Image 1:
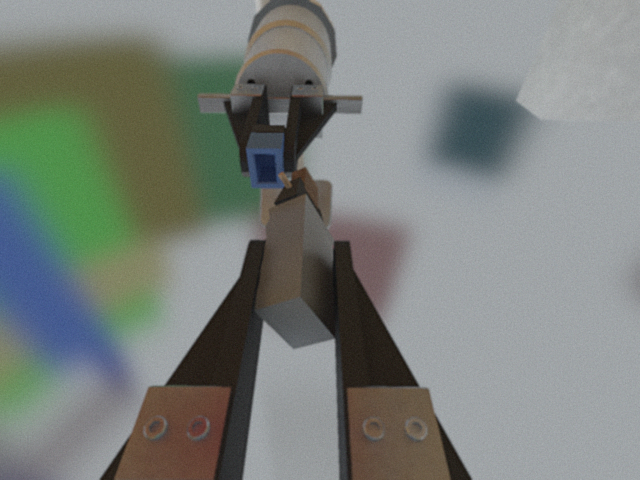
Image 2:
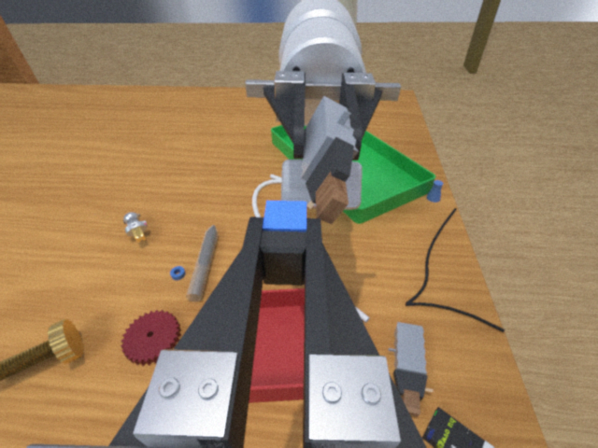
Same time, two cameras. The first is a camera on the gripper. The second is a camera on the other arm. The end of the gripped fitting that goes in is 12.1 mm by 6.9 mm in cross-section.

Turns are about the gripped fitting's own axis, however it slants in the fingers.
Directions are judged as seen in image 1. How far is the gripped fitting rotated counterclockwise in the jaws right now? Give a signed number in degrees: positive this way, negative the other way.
+26
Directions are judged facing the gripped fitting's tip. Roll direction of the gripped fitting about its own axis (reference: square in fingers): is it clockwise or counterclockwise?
Clockwise
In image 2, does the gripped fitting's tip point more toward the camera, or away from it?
Toward
